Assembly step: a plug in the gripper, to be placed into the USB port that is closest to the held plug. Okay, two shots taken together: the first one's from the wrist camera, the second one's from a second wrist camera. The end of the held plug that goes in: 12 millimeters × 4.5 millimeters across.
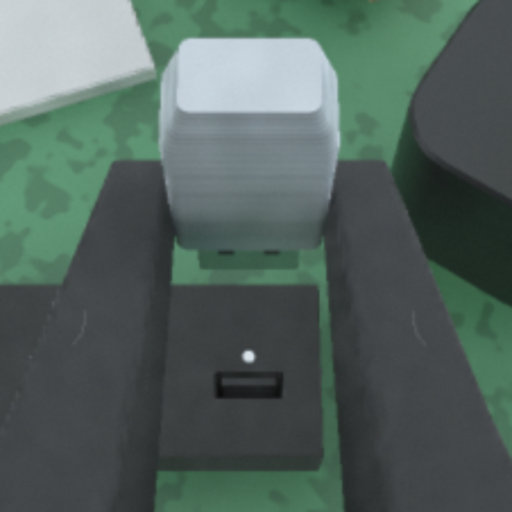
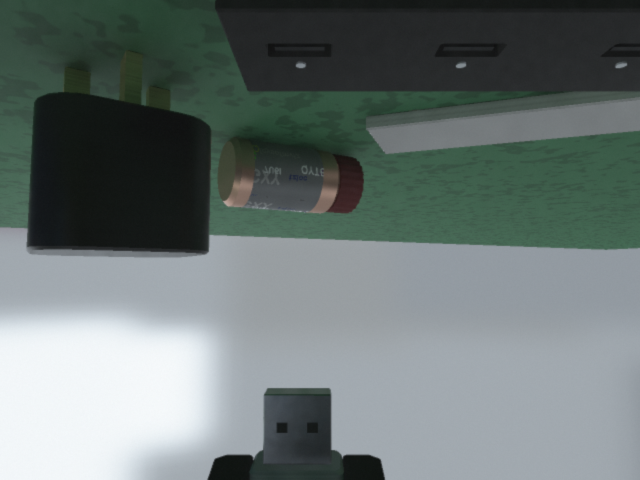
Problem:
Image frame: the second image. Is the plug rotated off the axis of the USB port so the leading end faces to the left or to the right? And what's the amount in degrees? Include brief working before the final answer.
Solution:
Leading end at (298, 390)
10 mm back along its center line: (297, 448)
If it were straight, that would be at (297, 448)
The difference has a component of 0.0 px to the left
At about 5.59 px/mm, that's 0.0 / 5.59 = 0.0 mm
Its tail end leans asin(0.0 / 10) = 0° that way
Answer: 0°
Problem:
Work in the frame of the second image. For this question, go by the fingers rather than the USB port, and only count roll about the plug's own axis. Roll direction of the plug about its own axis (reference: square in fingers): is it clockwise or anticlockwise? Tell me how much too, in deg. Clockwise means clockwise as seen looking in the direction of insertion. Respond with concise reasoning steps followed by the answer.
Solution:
Across its leading end, its midline runs from (264, 390) to (331, 390)
Square in the fingers, that would run from (264, 390) to (331, 390)
So it's rolled about 0°
Answer: 0°
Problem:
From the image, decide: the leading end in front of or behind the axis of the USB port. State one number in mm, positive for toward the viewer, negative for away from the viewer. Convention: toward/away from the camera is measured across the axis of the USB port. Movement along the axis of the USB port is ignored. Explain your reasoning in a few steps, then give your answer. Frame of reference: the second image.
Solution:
The second image: leading end at (298, 390), USB port at (299, 50)
The first image: leading end at (249, 252), USB port at (248, 385)
Let g be the gap along the axis, d the offset away from the second image's camera, and s the offset to the right in the second image
s ≈ 0.0 mm
In the second image it looks 56.6 mm out along the axis: 0.89 g + 0.46 d = 56.6
In the first image it looks 16.0 mm out along the axis: 0.25 g + 0.97 d + 0.05 s = 16.0
Solving: g = 63.5 mm, d = 0.1 mm
Answer: -0.1
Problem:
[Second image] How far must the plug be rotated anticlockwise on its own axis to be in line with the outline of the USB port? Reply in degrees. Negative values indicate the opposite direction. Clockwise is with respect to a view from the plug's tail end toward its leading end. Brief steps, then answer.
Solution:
Across its leading end, its midline runs from (264, 390) to (331, 390)
Matched to the USB port, that would run from (264, 390) to (331, 390)
So it's rolled about 0°
Answer: 0
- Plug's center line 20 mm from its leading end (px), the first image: (249, 180)
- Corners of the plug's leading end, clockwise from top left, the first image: (200, 235), (297, 235), (298, 270), (199, 269)
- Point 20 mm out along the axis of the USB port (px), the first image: (248, 354)
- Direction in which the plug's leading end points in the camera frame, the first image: [0.00, 0.39, 0.92]
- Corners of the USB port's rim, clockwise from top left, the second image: (265, 43), (332, 43), (331, 57), (268, 57)
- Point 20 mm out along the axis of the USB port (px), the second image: (299, 152)
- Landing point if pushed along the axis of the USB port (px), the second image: (299, 50)
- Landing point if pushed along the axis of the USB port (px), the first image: (249, 385)
